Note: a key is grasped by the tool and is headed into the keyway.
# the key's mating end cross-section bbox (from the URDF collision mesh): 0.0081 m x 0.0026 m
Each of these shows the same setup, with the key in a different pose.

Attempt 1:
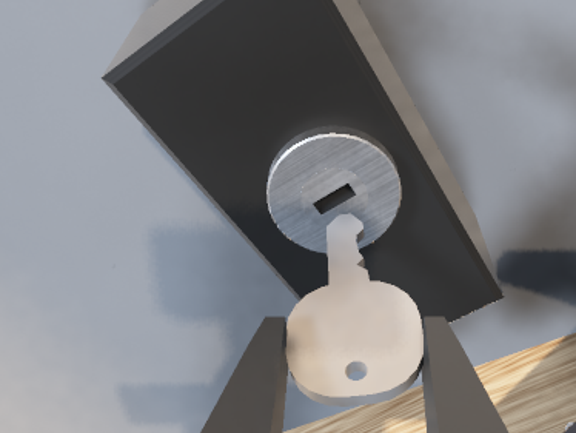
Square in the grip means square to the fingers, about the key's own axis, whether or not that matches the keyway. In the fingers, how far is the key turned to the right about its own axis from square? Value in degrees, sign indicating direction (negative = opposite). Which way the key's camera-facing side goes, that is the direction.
-5
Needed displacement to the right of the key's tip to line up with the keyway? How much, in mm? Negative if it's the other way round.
-2.1
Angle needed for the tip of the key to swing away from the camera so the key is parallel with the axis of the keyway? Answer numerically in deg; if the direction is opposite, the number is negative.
13
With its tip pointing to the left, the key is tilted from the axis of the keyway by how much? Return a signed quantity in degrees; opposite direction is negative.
0

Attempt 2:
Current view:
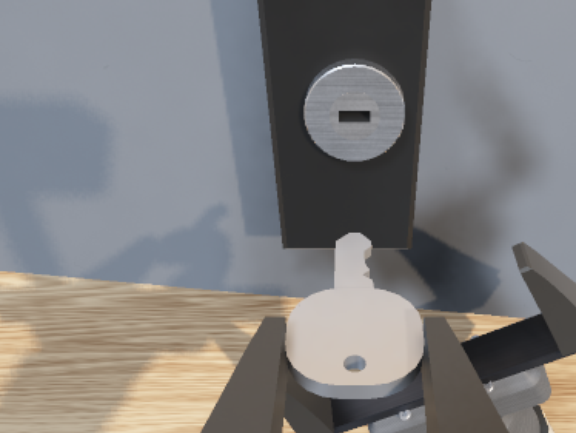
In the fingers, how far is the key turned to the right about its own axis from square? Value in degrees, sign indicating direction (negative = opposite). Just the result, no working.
0
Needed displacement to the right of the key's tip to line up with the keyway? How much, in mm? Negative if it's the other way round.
0.0
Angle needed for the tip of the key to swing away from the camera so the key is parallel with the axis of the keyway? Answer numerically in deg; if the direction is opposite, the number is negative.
0
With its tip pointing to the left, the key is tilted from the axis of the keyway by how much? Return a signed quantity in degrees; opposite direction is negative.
0

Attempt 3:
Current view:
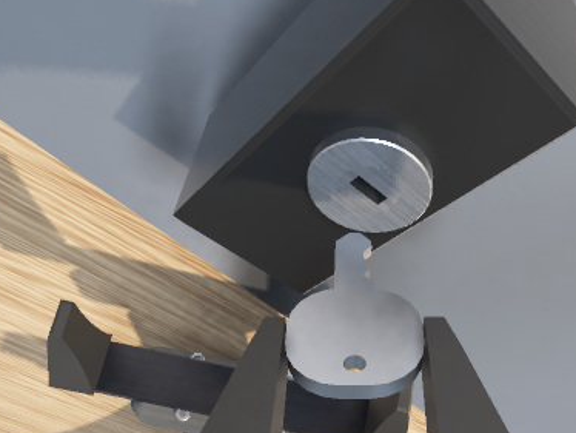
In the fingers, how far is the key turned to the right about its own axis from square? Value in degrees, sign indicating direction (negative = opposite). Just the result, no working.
0
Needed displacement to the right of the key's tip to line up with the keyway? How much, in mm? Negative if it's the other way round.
1.3
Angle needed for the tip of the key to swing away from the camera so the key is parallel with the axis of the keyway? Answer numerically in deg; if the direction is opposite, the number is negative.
-13
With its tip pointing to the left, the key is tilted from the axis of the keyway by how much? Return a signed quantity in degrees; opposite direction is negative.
6
